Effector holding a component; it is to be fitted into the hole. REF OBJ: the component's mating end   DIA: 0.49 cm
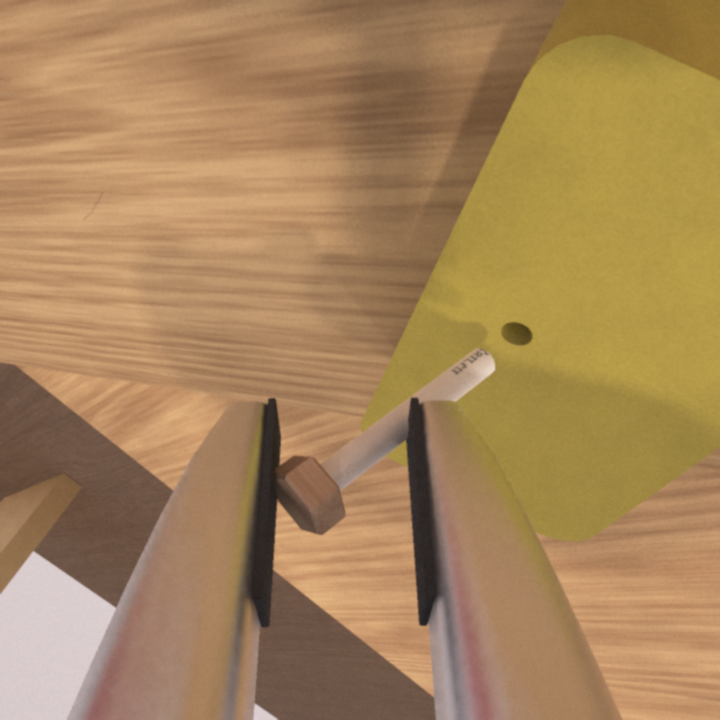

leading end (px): [486, 358]
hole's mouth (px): [516, 334]
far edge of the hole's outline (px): [512, 344]
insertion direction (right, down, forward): [0.39, -0.70, 0.59]
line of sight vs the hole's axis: 46°
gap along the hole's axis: 8.1 mm
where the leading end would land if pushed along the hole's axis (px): [499, 325]
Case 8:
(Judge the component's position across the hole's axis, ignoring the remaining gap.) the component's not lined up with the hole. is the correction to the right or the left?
to the right
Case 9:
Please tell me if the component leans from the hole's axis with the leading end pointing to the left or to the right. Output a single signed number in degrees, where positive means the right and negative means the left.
25
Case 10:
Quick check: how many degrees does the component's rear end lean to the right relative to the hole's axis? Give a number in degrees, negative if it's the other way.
-25
